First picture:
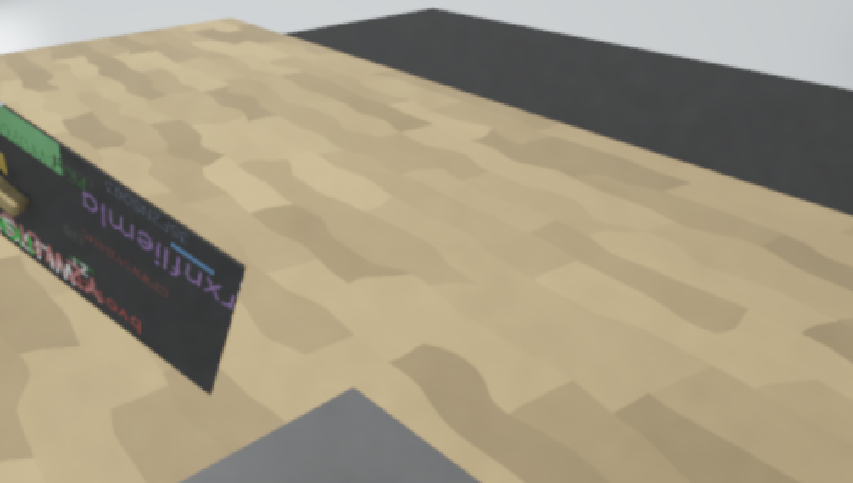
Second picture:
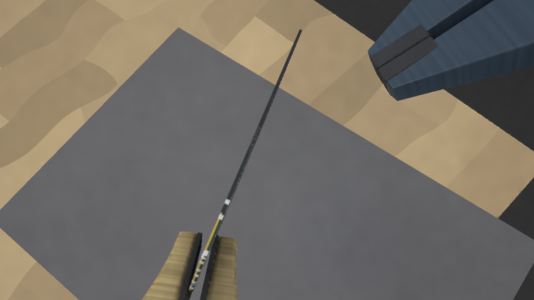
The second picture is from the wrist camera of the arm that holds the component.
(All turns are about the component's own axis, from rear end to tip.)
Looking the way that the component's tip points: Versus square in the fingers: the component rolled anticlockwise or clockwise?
Clockwise
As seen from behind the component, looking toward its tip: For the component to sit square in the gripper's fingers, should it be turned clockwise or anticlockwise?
Anticlockwise
